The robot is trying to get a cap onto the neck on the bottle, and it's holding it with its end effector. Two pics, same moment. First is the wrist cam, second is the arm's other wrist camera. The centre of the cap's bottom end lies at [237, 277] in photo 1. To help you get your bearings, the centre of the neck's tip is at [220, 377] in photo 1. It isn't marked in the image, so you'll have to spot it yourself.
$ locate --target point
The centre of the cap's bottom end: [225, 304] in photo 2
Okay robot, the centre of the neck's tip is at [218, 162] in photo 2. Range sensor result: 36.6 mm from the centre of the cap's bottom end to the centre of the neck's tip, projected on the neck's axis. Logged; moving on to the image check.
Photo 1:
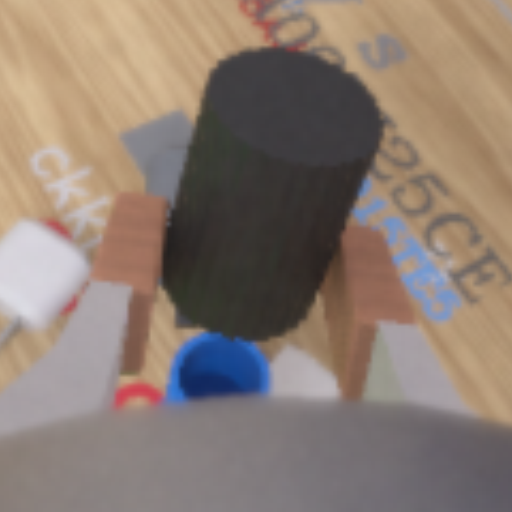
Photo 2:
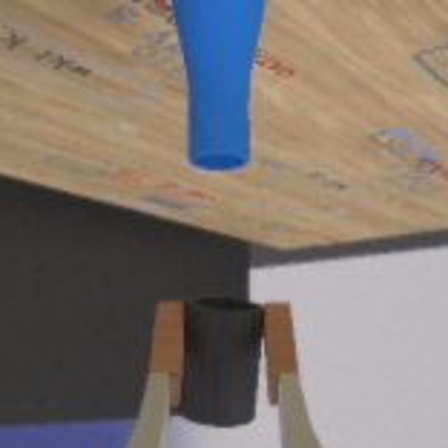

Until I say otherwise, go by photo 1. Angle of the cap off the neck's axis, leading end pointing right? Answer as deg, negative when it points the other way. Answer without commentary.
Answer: -2
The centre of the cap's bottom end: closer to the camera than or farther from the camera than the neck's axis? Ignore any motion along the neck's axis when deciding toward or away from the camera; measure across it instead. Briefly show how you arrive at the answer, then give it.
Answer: Photo 1: leading end at [237, 277], neck at [220, 377]
Photo 2: leading end at [225, 304], neck at [218, 162]
Let g be the gap along the axis, d the offset away from photo 1's camera, and s the offset to the right in photo 1
s ≈ -1.6 mm
In photo 1 it looks 12.2 mm out along the axis: 0.36 g + 0.93 d + 0.01 s = 12.2
In photo 2 it looks 34.8 mm out along the axis: 0.96 g + 0.29 d - 0.04 s = 34.8
Solving: g = 36.5 mm, d = -1.0 mm
Final answer: Closer
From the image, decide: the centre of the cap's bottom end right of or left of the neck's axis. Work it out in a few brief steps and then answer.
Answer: Leading end at [237, 277], neck at [220, 377]
Gap along the axis ≈ 36.6 mm
Pushed straight on, it lands at [208, 380]
Its miss has a component of 10.8 px left
Scale that way ≈ 6.53 px/mm
Offset = 10.8 / 6.53 = 1.7 mm
Final answer: Left
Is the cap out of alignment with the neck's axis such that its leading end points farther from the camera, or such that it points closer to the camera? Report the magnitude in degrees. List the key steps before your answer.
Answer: If it were straight, the cap would be seen about 26° from end-on
It's seen about 44° from end-on
Its rear end leans 44 - 26 = 18° farther from the camera, so its leading end points closer to the camera
Final answer: Closer, 18°
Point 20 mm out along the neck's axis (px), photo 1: [236, 326]
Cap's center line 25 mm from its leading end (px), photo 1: [288, 127]
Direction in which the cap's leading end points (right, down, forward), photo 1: [-0.24, 0.75, 0.62]
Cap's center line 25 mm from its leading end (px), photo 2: [217, 400]
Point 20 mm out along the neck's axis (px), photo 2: [218, 239]
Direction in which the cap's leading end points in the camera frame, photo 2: [0.08, -0.98, -0.18]
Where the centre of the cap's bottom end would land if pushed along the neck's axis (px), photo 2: [225, 161]
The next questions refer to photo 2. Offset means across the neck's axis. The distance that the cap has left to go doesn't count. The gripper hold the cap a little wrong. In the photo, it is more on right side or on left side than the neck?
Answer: Right side
